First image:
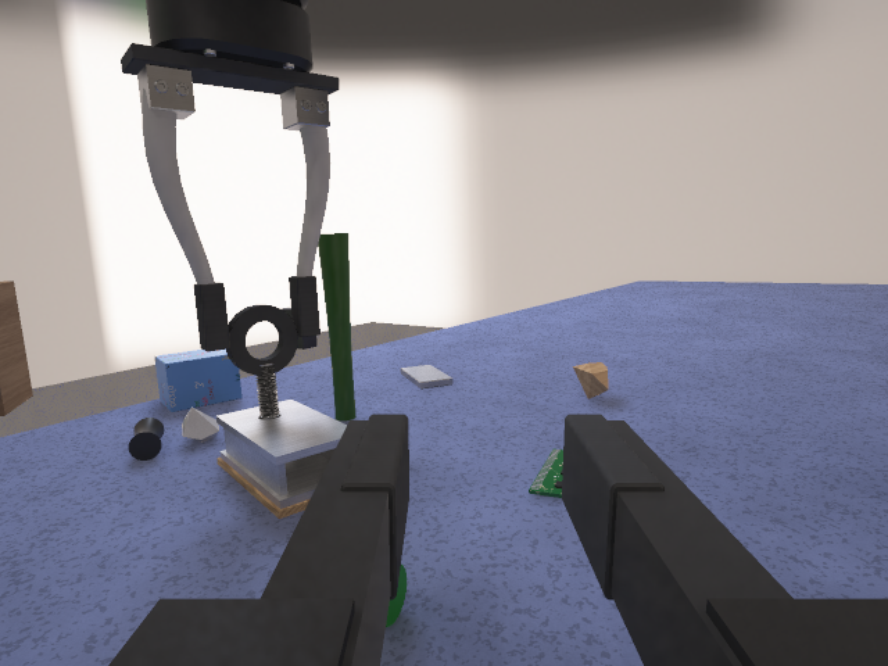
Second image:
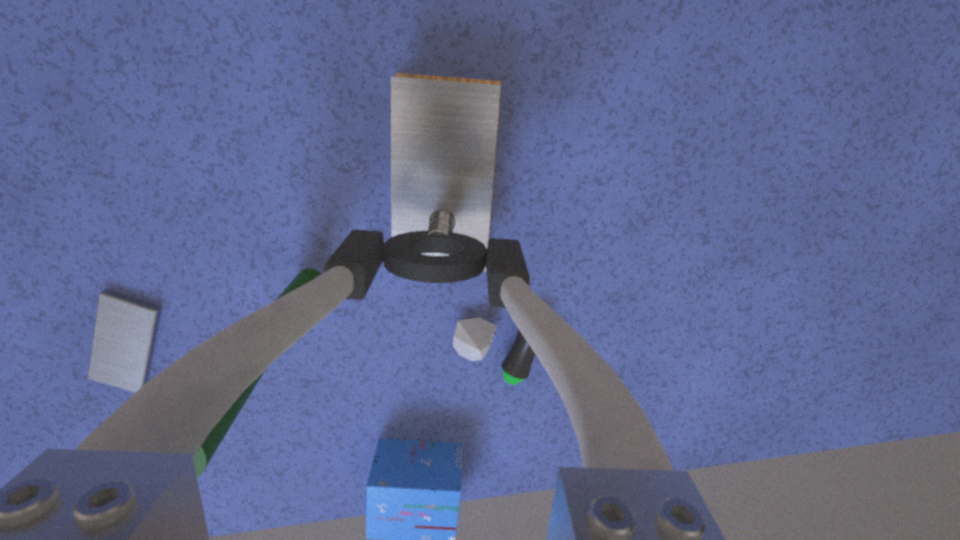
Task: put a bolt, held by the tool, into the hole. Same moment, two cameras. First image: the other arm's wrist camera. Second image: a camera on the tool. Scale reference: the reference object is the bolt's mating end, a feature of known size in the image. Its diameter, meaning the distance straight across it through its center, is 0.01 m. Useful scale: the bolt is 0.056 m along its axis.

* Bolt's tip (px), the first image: (269, 415)
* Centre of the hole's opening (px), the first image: (269, 416)
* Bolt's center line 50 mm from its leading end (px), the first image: (260, 316)
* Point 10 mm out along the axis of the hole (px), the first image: (268, 397)
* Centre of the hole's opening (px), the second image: (442, 222)
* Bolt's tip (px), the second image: (442, 222)
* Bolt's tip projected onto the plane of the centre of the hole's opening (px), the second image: (442, 222)
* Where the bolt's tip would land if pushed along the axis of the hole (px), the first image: (269, 416)
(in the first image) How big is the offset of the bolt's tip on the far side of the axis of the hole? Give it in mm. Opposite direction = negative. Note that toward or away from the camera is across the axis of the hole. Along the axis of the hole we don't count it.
0.0
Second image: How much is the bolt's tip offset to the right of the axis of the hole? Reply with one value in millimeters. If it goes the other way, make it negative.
0.0
